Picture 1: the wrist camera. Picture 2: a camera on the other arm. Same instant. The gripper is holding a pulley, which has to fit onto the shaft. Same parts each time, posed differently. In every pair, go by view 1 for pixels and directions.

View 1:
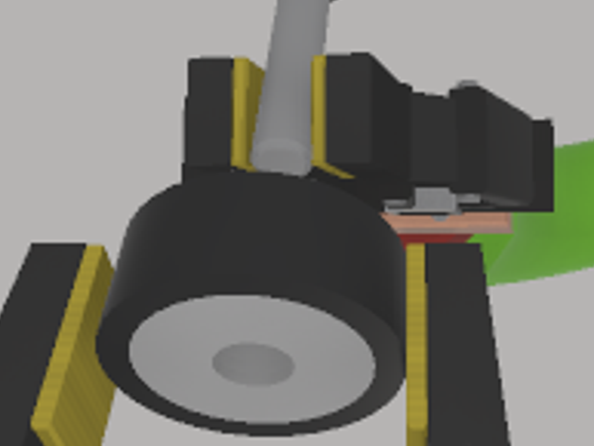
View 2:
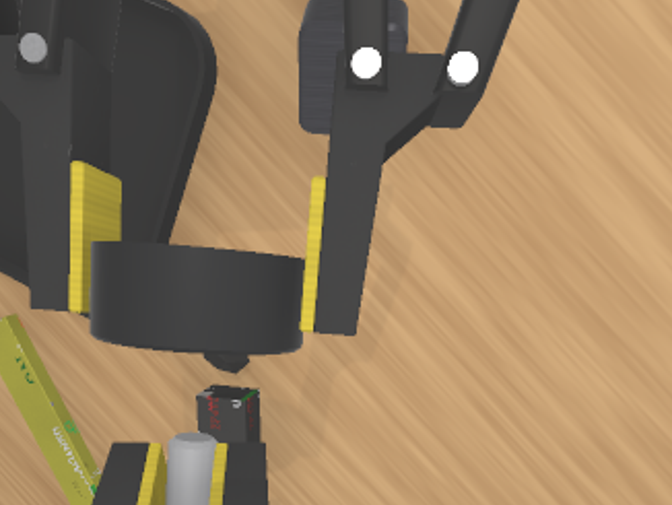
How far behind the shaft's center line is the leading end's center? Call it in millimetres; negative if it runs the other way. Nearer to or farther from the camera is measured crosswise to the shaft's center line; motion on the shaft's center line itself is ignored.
0

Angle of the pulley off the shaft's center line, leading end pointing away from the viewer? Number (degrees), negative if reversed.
0.0

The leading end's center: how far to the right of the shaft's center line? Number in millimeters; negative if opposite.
0
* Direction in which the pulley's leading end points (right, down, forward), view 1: [0.00, -0.73, 0.69]
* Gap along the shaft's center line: 19 mm

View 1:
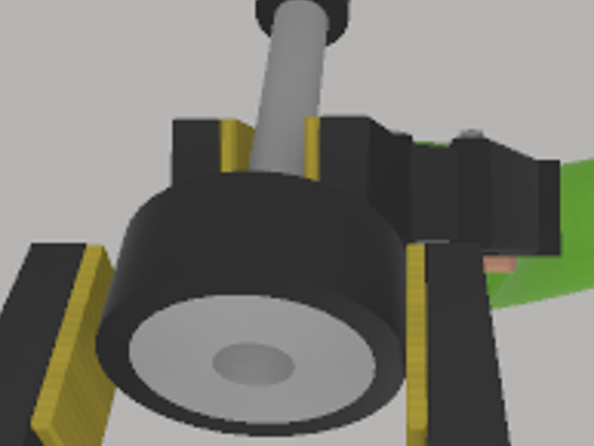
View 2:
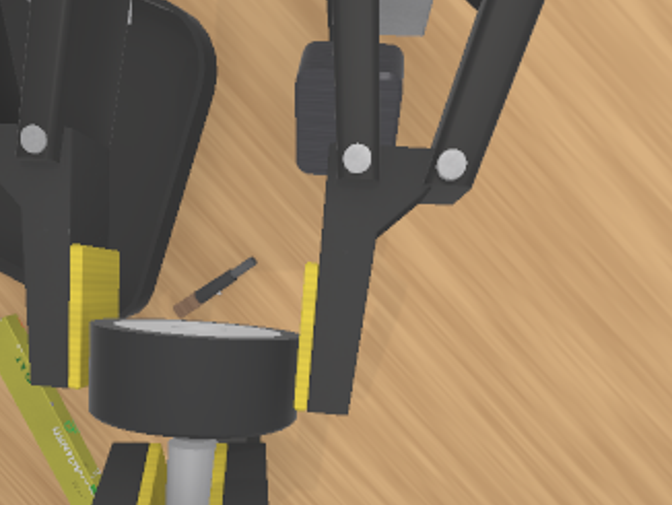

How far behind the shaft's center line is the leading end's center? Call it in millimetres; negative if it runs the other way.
0

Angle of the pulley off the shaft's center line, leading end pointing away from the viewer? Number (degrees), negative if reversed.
0.0

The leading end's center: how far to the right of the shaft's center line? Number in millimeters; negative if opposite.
0
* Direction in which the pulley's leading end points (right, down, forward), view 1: [0.00, -0.73, 0.69]
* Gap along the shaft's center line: 5 mm

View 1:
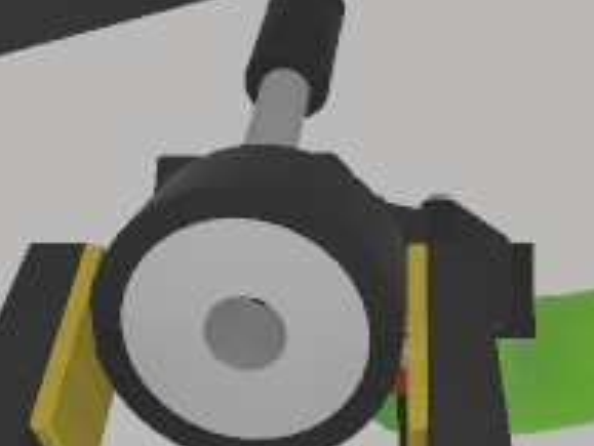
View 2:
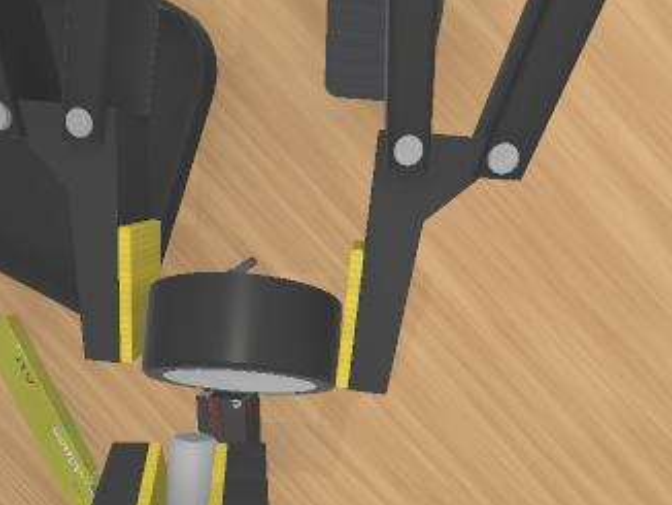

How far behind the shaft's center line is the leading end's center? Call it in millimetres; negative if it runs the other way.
-9

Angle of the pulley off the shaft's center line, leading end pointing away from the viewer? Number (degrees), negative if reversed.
15.6

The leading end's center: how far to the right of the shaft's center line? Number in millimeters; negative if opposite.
5
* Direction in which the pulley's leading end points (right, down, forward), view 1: [0.06, -0.33, 0.94]
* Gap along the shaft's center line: 11 mm
